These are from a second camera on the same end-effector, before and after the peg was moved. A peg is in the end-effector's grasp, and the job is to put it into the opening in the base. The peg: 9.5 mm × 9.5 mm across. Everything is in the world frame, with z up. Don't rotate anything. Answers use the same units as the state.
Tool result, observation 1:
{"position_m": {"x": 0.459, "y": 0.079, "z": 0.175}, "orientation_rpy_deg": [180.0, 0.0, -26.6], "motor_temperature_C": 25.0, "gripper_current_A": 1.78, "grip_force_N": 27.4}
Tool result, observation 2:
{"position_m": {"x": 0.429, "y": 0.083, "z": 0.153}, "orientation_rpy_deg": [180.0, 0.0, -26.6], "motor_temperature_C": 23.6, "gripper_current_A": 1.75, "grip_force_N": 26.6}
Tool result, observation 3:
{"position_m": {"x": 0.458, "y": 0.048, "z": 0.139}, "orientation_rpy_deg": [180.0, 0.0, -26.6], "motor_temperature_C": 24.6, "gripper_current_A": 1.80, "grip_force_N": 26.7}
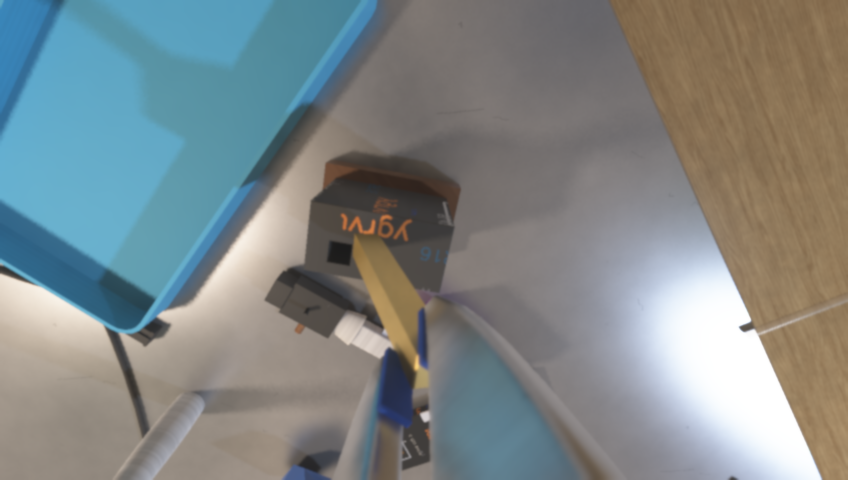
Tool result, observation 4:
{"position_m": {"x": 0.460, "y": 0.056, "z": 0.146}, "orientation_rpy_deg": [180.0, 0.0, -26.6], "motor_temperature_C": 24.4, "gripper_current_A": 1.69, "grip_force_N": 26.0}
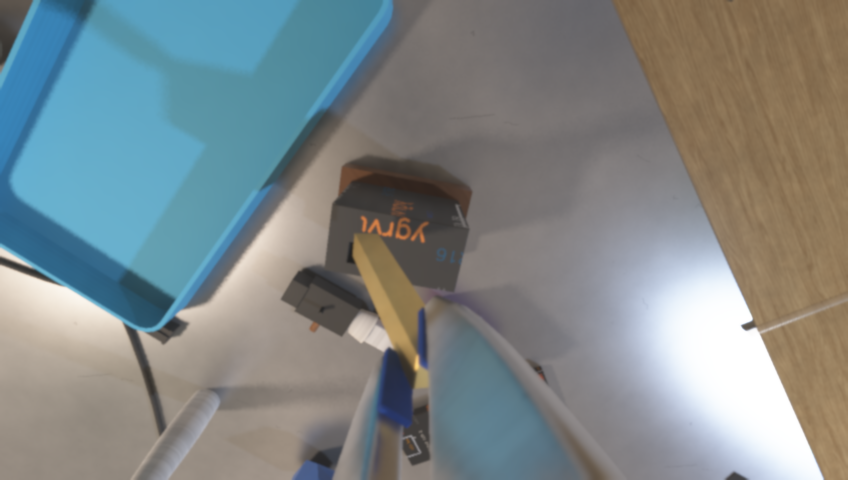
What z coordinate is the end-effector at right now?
0.146

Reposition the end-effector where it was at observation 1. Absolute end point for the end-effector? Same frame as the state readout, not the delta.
{"x": 0.459, "y": 0.079, "z": 0.175}

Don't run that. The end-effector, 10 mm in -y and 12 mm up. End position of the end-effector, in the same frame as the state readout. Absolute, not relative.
{"x": 0.460, "y": 0.046, "z": 0.158}

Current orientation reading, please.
[180.0, 0.0, -26.6]
